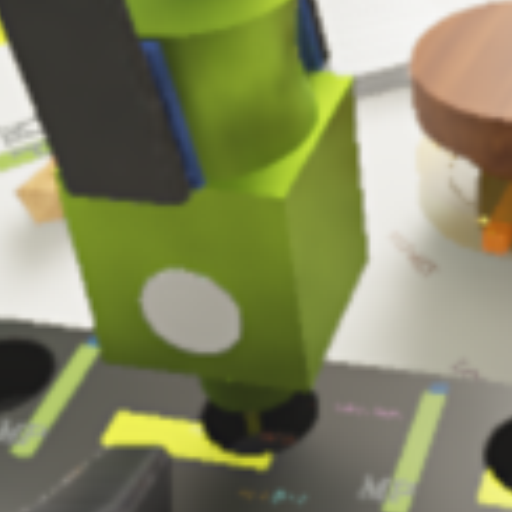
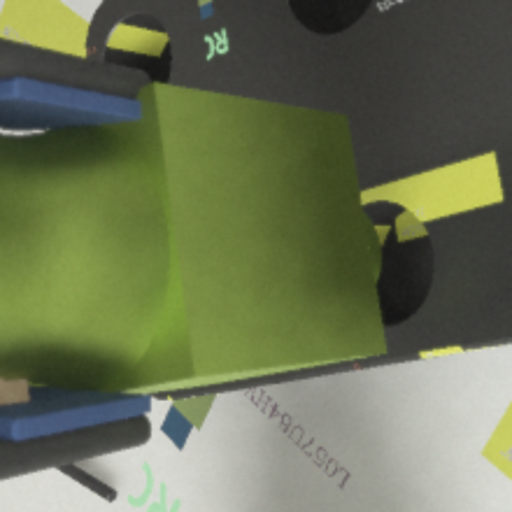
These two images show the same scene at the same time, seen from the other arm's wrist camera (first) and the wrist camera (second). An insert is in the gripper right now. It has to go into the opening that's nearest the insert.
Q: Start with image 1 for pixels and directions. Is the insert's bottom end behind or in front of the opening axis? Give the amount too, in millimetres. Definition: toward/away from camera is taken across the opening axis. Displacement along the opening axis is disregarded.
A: In front, 1.6 mm
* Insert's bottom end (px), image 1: (253, 376)
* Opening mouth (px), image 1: (259, 412)
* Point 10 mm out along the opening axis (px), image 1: (252, 374)
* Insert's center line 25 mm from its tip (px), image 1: (235, 270)
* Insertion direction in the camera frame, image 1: [0.04, 0.80, 0.60]
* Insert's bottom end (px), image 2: (337, 256)
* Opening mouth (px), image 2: (379, 262)
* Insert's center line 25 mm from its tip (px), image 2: (237, 256)
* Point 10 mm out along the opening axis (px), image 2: (345, 263)
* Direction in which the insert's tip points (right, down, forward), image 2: [0.62, 0.02, 0.78]
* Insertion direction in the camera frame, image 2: [0.62, 0.02, 0.78]
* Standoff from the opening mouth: 10.9 mm
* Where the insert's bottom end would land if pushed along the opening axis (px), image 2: (374, 256)
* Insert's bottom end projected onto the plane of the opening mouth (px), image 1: (260, 418)
